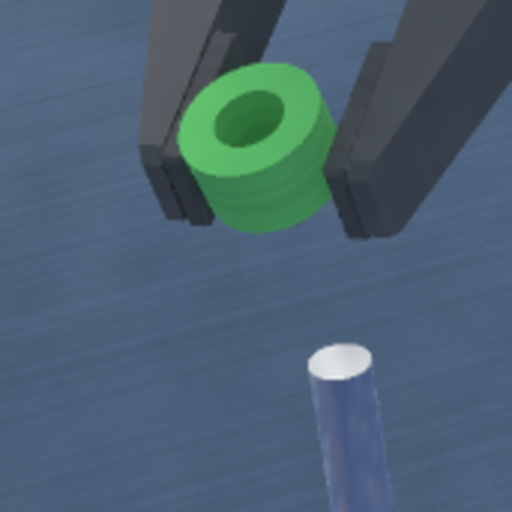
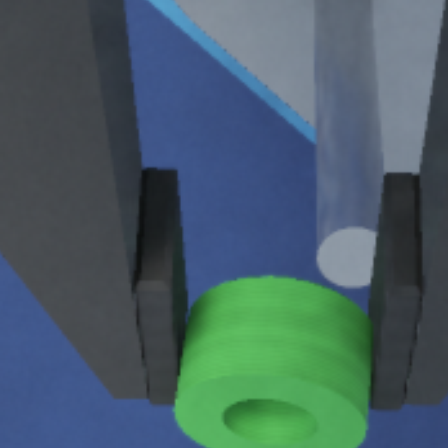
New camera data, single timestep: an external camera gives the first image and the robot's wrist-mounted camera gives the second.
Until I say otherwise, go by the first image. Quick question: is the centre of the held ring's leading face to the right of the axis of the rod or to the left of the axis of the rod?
Left
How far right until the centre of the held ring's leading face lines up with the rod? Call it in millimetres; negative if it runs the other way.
3.0
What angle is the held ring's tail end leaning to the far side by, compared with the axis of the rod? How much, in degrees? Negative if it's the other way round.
-16
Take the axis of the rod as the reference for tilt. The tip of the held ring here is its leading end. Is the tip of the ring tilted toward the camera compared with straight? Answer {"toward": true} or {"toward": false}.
{"toward": false}
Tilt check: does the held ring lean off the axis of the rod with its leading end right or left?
Right
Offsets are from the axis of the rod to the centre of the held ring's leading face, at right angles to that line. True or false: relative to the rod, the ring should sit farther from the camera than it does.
False
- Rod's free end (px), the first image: [339, 361]
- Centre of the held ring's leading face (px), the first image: [278, 177]
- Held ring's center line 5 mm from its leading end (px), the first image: [260, 142]
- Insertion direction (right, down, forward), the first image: [0.10, 0.78, 0.62]
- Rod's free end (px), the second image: [353, 258]
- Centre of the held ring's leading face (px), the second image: [281, 326]
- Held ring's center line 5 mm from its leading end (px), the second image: [274, 384]
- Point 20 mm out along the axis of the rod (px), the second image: [360, 415]
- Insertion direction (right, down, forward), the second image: [0.01, -0.71, 0.70]
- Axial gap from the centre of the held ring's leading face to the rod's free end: 16.5 mm
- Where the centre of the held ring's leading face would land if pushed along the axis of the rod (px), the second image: [283, 201]
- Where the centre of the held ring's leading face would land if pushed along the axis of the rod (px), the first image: [302, 325]
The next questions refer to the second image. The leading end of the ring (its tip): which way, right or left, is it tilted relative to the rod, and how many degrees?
Right, 6°
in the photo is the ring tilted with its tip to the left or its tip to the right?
right
